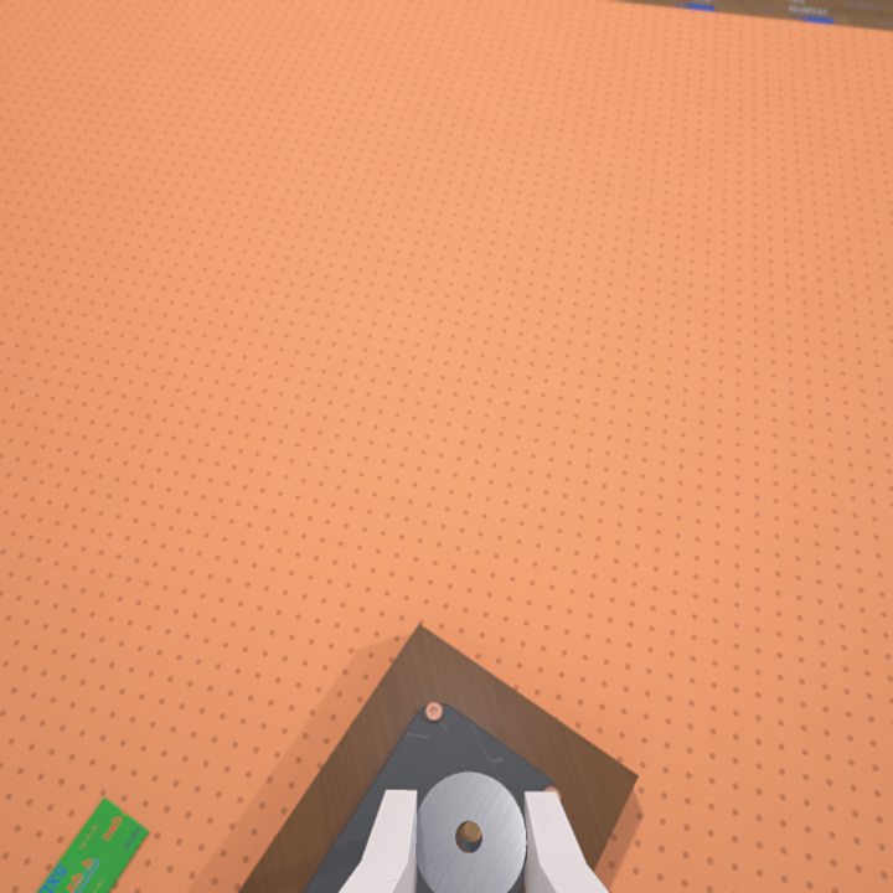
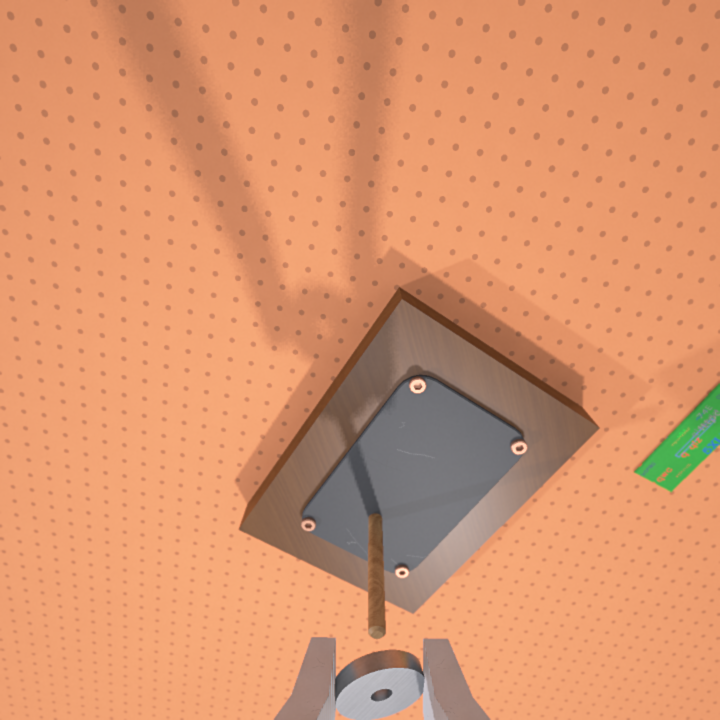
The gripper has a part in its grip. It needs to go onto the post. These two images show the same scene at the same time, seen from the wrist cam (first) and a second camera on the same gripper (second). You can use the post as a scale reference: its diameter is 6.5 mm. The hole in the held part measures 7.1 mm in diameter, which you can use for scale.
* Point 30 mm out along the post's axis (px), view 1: (474, 846)
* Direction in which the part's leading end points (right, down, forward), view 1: [0.22, 0.51, 0.83]
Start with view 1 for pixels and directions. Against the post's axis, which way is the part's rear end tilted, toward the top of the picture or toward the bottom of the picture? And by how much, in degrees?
5.9° up
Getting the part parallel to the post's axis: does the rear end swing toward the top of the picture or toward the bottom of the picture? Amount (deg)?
5.9° down
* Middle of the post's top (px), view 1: (471, 829)
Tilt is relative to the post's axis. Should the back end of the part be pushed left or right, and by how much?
Right, 12.0°
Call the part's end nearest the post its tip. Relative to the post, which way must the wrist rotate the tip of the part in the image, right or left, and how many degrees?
Left, 12.0 degrees
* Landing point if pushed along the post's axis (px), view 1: (471, 828)
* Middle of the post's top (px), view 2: (377, 635)
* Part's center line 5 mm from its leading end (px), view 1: (469, 836)
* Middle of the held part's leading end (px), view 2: (377, 676)
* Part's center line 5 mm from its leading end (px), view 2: (381, 692)
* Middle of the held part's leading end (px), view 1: (473, 836)
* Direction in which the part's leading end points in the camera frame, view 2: [-0.20, -0.49, 0.85]
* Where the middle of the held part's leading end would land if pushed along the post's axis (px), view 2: (377, 635)
